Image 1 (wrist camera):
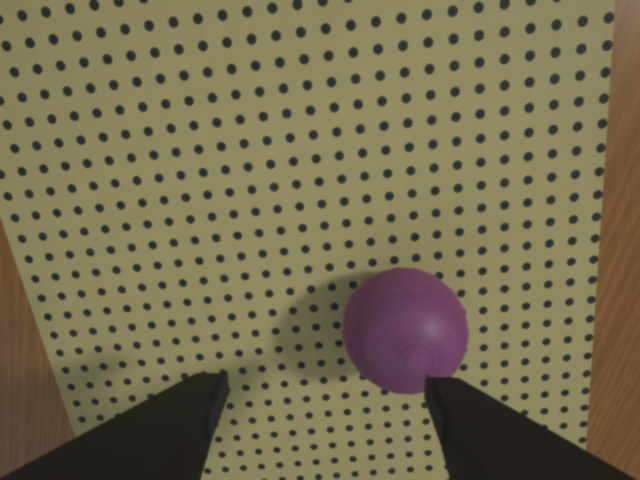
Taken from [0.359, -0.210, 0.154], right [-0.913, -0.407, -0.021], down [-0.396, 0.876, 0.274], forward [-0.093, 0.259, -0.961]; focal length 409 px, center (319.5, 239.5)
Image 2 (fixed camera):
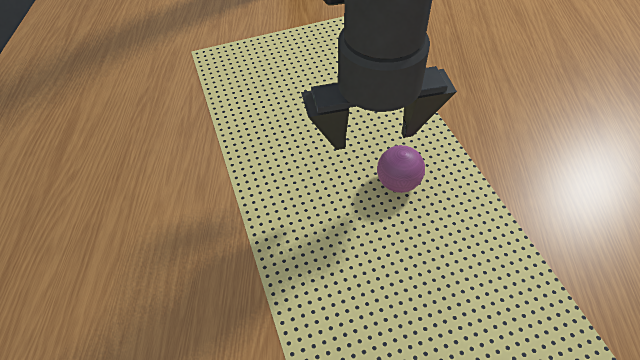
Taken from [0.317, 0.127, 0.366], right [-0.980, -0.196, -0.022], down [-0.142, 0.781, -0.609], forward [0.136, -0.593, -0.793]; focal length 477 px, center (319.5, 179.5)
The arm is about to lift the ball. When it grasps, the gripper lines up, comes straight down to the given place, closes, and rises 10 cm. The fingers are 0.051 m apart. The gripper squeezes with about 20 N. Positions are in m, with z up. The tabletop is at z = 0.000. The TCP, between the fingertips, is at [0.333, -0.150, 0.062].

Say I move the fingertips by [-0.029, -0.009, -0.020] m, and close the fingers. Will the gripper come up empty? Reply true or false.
true

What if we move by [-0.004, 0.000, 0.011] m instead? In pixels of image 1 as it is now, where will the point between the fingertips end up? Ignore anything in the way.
[341, 418]

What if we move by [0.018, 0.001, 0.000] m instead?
[261, 361]

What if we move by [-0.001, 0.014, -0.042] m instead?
[313, 345]

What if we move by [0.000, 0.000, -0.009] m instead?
[326, 365]

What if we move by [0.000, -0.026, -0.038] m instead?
[358, 253]

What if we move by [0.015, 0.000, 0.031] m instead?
[253, 457]
